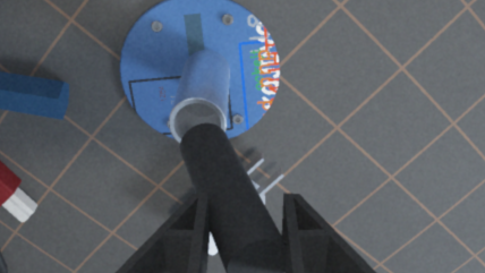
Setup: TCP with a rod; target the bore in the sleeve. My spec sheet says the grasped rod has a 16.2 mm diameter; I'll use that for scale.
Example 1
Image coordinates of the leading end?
(204, 144)
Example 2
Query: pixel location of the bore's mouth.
(197, 124)
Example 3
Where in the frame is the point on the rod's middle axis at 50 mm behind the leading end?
(248, 242)
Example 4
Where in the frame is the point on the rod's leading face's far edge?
(200, 165)
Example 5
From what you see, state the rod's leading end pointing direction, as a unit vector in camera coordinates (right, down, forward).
[-0.29, -0.48, 0.83]
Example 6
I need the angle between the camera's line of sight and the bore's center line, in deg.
27°
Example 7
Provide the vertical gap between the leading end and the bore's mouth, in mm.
15.4 mm
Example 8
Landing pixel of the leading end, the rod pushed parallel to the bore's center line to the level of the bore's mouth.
(207, 123)
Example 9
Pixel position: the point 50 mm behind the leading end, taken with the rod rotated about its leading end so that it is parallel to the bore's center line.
(190, 243)
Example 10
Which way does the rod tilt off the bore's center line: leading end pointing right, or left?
Left
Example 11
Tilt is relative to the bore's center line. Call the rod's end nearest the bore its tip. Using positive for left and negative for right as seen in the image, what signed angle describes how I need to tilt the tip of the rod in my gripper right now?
-17°
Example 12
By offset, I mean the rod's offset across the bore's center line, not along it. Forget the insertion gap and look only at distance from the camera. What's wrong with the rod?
Too close to the camera.
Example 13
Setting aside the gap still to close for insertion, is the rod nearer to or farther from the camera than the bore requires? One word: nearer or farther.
nearer
